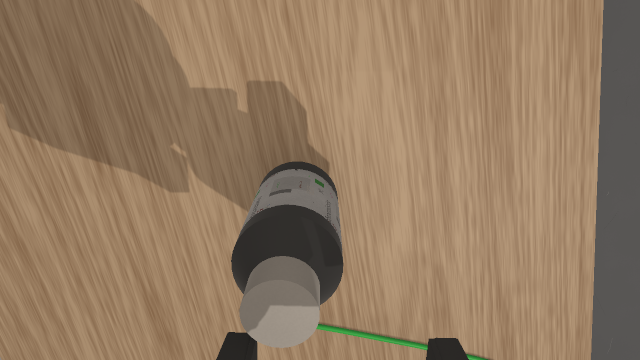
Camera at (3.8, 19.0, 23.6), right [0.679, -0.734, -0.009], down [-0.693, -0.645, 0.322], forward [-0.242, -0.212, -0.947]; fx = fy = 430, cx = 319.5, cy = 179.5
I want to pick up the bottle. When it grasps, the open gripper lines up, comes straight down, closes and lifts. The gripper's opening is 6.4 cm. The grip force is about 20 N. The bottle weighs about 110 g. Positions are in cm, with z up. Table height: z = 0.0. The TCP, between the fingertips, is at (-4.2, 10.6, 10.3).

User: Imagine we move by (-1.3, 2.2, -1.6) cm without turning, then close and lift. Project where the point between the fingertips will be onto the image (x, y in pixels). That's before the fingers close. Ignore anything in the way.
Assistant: (279, 317)

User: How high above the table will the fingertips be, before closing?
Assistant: 8.7 cm

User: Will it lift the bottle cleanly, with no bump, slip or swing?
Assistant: No.
